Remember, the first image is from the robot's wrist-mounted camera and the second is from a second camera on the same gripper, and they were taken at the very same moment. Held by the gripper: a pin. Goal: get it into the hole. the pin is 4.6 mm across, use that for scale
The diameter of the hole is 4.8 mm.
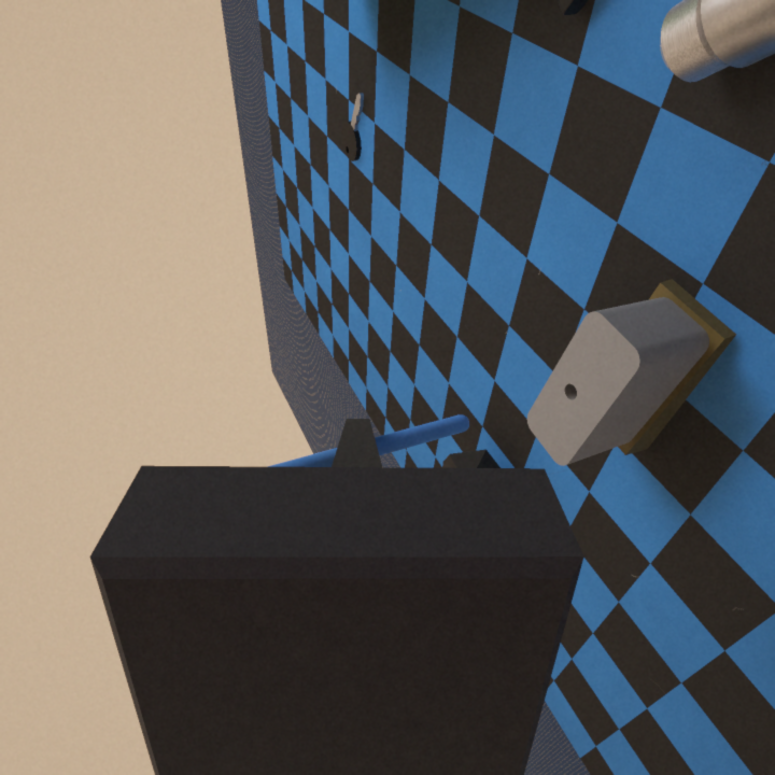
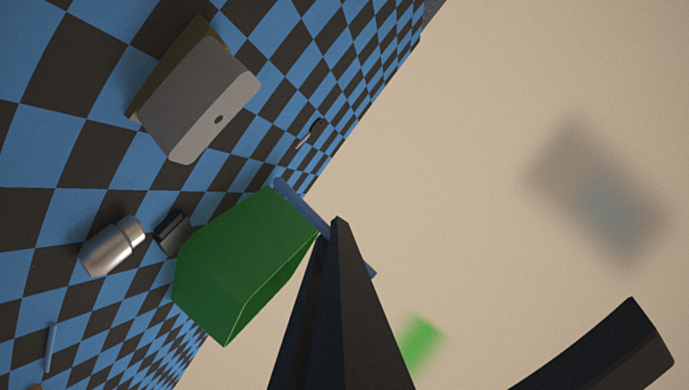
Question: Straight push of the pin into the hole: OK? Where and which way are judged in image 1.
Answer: Yes. It's lined up and straight, so guide it straight in.
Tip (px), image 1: (467, 421)
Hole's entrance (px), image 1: (570, 391)
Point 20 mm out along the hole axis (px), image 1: (517, 407)
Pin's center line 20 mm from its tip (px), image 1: (401, 439)
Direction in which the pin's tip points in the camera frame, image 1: [0.88, -0.20, 0.43]
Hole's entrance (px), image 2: (218, 119)
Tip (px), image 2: (274, 178)
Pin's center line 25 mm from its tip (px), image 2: (319, 223)
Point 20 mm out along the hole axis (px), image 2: (247, 150)
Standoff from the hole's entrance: 37 mm
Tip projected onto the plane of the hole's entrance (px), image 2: (218, 119)
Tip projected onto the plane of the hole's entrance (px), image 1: (570, 391)
